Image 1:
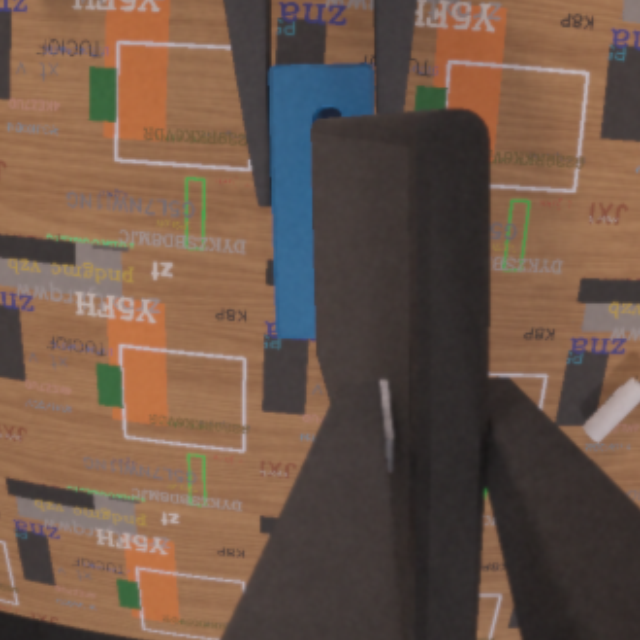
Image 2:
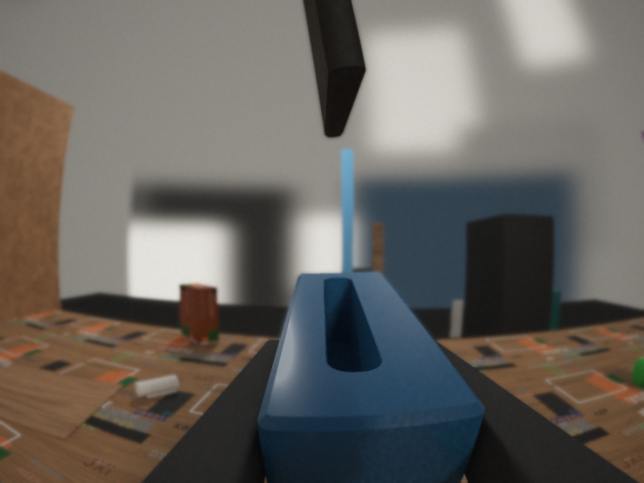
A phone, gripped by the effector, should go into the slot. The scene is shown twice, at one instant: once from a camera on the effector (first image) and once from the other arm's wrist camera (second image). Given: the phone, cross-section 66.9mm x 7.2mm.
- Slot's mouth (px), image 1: (329, 210)
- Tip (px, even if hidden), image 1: (326, 242)
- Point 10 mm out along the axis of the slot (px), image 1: (328, 214)
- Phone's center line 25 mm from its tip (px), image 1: (335, 258)
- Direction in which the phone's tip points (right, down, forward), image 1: [-0.12, -0.03, 0.99]
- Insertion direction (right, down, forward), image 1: [0.01, -0.04, 1.00]
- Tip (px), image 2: (339, 116)
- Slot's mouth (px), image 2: (343, 307)
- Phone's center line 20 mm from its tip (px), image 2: (328, 53)
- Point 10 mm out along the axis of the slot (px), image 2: (343, 273)
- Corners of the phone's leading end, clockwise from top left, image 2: (335, 76), (362, 73), (340, 136), (327, 138)
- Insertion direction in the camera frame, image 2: [0.01, 0.99, 0.15]
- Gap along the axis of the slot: 53.4 mm
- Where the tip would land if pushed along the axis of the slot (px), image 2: (340, 304)
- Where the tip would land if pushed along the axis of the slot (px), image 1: (331, 218)
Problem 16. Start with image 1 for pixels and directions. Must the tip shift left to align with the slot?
Yes
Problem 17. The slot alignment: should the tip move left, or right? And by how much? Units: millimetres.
0.7 mm left
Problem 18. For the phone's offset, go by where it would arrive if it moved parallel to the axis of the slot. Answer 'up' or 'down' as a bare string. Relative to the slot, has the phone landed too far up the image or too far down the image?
down
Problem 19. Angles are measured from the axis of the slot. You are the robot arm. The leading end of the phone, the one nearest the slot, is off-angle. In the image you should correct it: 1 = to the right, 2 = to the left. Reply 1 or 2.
1
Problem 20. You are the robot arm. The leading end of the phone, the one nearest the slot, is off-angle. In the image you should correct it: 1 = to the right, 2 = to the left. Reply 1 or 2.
1
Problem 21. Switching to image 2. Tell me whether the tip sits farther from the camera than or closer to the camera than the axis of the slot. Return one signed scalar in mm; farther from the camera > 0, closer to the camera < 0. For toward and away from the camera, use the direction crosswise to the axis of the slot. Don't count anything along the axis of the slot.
+2.5
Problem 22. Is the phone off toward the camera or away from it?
away
